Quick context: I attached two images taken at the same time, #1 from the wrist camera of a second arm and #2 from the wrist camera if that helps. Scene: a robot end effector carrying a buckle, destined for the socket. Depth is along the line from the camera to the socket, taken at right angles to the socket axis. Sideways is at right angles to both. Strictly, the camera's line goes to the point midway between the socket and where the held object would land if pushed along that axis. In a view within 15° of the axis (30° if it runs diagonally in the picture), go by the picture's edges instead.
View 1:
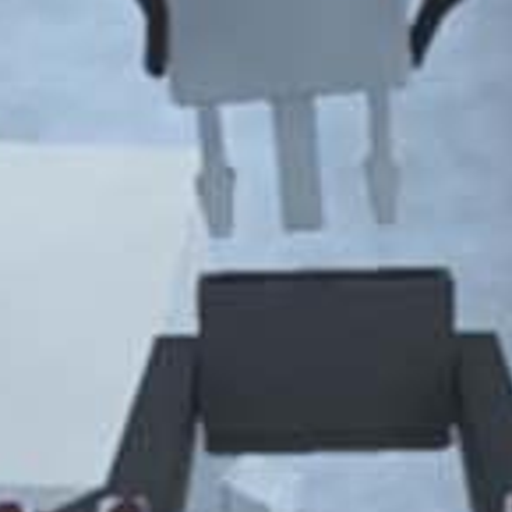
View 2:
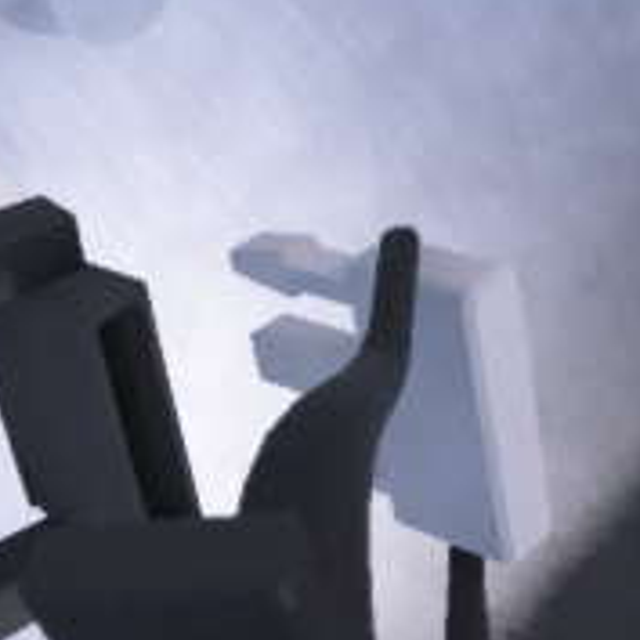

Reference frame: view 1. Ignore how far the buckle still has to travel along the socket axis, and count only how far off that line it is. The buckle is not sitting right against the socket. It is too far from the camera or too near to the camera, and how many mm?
Too far from the camera, by 20.9 mm.
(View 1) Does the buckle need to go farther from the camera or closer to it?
Closer to the camera, by 20.9 mm.
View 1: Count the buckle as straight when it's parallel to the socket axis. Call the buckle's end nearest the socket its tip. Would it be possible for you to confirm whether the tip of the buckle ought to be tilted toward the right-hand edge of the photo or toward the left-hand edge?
It ought to be tilted toward the left-hand edge.
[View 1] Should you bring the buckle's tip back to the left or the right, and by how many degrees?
The left, 4°
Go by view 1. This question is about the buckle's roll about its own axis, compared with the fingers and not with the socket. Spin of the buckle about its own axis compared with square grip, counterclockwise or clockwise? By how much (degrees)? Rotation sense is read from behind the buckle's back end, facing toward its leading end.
Clockwise, 10 degrees
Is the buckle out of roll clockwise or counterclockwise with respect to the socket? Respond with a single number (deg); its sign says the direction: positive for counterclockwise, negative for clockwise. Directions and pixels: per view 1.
-1
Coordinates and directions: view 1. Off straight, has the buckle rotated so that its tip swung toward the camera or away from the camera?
Away from the camera
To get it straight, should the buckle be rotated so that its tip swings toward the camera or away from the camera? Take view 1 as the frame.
Toward the camera
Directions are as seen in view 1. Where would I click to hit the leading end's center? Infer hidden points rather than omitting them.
(304, 226)
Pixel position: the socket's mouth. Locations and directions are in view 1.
(324, 276)
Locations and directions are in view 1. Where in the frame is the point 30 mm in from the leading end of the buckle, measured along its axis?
(288, 49)
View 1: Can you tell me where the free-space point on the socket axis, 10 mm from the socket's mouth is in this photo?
(323, 213)
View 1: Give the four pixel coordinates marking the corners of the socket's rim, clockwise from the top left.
(209, 273), (438, 268), (444, 279), (206, 284)
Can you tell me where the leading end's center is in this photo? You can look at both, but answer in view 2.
(270, 344)
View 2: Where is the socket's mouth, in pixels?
(148, 431)
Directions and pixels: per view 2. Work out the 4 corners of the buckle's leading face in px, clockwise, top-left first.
(227, 250), (264, 229), (309, 430), (276, 453)
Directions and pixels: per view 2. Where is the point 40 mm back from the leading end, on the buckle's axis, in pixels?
(498, 418)
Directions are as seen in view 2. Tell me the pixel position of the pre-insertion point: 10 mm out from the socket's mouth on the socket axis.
(202, 454)
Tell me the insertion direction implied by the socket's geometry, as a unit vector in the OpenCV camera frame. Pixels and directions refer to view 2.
[-0.85, -0.14, 0.51]
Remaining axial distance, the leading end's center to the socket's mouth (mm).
4.1 mm
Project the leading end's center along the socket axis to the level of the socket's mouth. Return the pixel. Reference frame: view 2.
(247, 337)
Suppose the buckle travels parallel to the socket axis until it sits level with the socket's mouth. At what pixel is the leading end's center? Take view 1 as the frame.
(304, 250)
